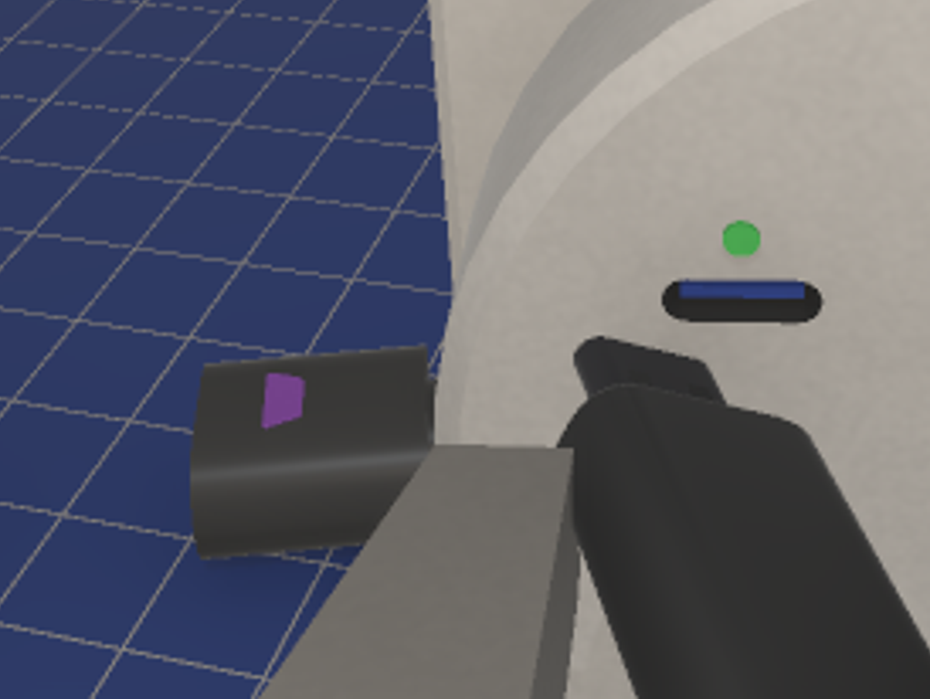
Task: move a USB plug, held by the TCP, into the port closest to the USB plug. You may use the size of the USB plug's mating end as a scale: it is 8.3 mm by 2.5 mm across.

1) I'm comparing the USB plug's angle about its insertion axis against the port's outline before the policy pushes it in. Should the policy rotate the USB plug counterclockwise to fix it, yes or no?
Yes.

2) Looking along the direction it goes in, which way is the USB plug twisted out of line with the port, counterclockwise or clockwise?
It's twisted 29° clockwise out of line.

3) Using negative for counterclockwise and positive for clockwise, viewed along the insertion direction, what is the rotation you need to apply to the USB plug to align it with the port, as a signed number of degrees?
-29°

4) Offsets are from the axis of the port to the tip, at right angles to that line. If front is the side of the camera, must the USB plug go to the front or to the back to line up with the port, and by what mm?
To the front, 3.1 mm.

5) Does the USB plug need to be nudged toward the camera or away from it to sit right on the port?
Toward it

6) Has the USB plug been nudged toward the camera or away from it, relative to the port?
Away from it

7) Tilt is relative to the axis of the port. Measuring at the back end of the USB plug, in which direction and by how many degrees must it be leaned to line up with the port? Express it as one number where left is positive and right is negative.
+20°

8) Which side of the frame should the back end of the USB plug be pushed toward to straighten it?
Left

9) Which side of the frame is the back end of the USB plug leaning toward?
Right

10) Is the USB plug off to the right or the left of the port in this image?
The left

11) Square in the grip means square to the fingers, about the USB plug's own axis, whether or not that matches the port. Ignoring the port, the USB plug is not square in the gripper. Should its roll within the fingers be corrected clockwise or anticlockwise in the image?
Anticlockwise
